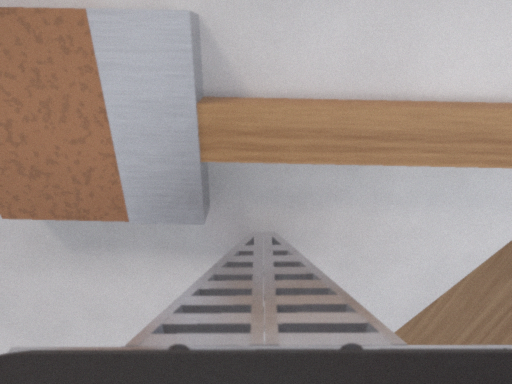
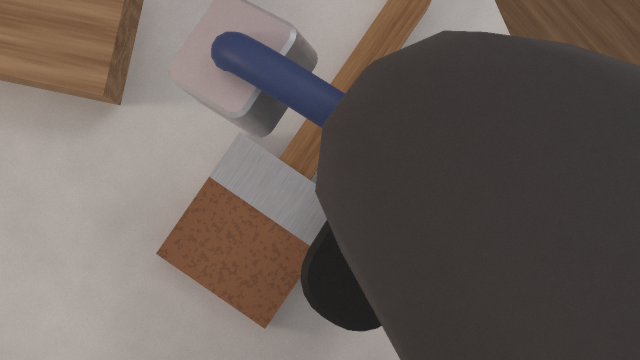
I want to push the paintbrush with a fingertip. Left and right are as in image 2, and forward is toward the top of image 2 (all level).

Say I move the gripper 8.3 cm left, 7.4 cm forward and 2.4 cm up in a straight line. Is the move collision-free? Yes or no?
Yes
